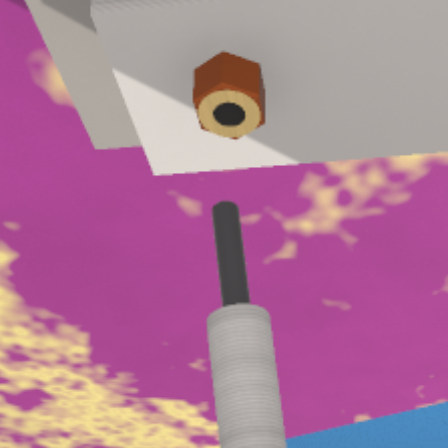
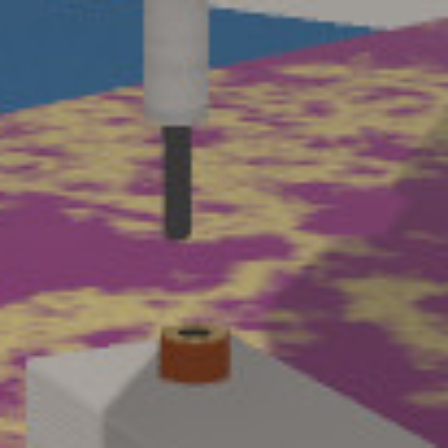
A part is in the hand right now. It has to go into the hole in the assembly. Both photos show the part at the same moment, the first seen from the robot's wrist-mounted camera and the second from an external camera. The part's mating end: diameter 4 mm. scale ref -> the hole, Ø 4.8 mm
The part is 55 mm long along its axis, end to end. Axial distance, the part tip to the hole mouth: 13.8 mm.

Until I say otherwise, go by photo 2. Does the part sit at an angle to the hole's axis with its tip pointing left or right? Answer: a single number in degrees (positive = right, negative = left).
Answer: 0
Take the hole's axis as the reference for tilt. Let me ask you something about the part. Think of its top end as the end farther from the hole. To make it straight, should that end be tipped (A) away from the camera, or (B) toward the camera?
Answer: A
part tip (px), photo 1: (224, 206)
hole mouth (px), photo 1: (229, 114)
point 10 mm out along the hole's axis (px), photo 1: (227, 172)
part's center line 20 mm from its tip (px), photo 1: (239, 332)
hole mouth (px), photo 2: (195, 332)
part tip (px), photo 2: (176, 238)
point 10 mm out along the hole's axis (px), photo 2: (195, 263)
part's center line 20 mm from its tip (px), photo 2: (176, 101)
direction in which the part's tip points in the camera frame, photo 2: [0.00, 0.95, 0.31]
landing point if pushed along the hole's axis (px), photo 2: (176, 333)
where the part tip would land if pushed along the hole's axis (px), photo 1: (227, 127)
